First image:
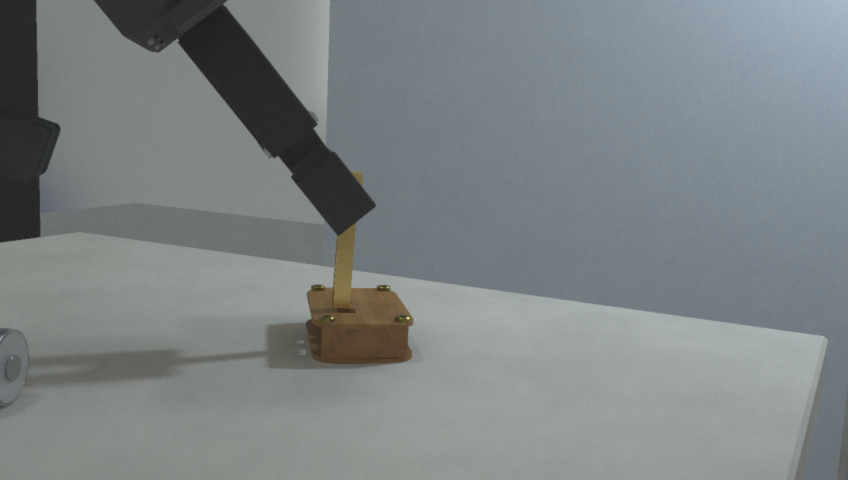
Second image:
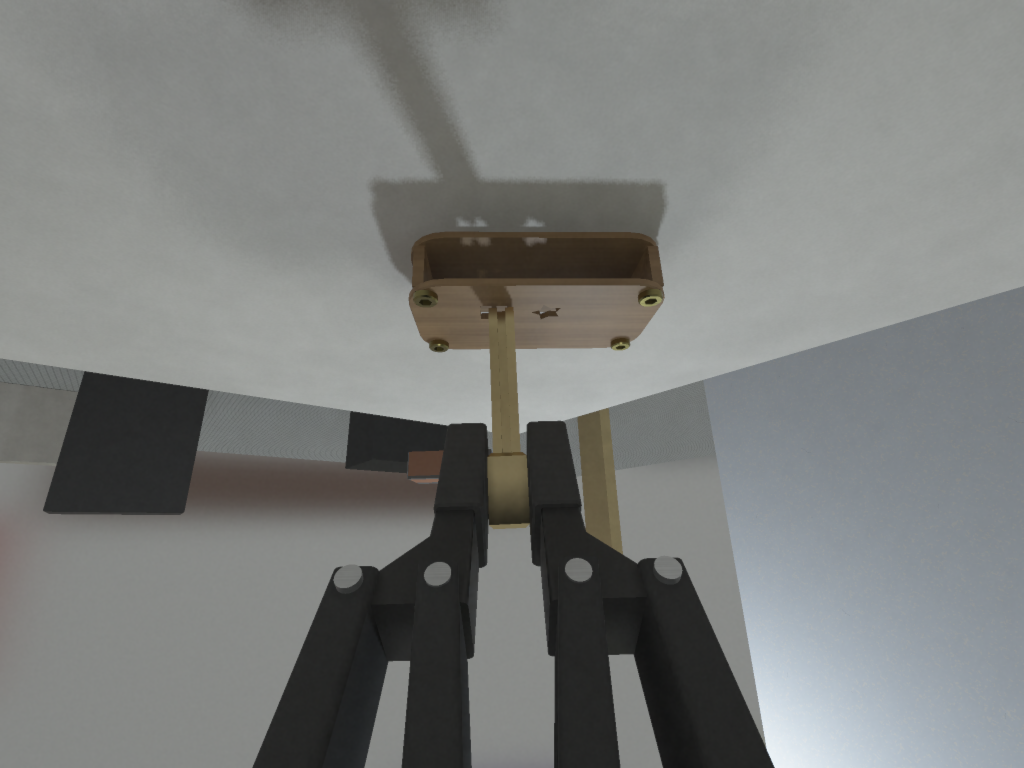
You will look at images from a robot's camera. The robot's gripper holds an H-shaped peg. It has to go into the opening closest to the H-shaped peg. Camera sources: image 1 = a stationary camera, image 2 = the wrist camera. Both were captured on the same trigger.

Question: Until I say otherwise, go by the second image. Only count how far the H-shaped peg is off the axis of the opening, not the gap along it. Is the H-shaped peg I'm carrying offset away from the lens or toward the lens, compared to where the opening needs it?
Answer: It's offset toward the lens.
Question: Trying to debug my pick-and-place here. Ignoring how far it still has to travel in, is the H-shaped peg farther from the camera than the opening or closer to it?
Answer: Closer
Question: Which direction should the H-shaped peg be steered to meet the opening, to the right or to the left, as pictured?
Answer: It should be steered to the left.
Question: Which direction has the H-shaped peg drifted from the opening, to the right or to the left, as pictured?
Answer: It has drifted to the right.
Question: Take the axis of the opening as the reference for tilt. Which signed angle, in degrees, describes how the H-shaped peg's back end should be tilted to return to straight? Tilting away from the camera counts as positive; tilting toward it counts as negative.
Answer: -2°
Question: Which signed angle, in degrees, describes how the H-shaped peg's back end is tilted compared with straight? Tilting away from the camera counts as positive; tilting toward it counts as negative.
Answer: +2°
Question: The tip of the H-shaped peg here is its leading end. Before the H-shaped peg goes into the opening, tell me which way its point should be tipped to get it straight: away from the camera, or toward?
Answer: Away
